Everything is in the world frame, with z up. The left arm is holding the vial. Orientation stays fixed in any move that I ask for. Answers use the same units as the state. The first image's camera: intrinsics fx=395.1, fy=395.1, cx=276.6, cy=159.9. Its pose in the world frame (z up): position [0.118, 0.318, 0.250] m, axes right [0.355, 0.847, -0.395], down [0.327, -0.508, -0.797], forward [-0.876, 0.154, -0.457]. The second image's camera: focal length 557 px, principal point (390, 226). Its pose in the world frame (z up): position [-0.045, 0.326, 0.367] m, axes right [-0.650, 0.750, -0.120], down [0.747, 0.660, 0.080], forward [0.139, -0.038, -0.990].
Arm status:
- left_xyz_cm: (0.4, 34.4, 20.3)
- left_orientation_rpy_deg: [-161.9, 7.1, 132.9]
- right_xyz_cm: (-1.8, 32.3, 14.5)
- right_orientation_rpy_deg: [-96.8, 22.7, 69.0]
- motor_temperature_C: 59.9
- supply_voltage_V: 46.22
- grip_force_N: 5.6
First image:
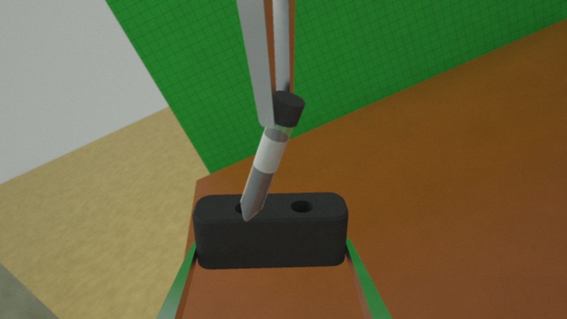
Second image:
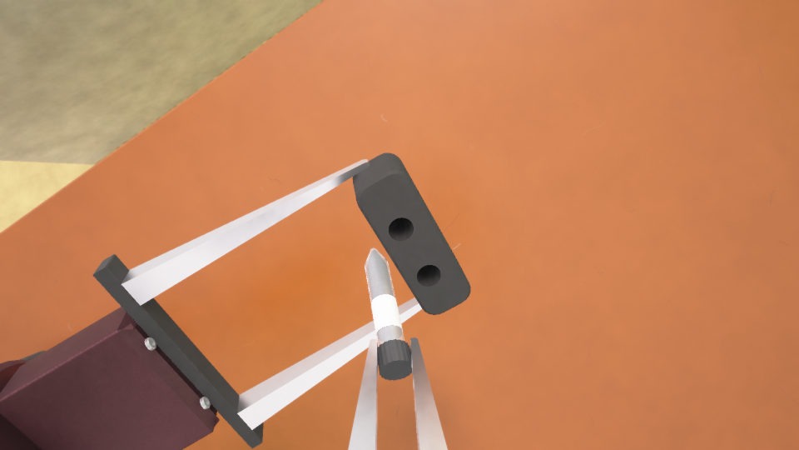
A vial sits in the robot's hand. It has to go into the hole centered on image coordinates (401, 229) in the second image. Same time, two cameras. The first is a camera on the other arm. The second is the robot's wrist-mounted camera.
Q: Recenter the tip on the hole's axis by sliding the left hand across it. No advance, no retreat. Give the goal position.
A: (-0.8, 34.8, 20.3)
